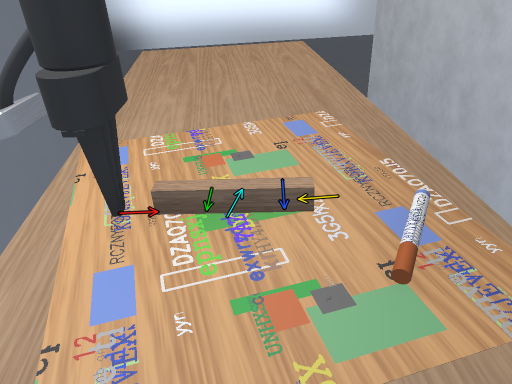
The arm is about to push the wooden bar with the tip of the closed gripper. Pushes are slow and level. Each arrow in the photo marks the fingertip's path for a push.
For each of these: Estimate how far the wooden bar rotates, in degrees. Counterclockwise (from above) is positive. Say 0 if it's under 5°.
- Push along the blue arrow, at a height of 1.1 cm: -24
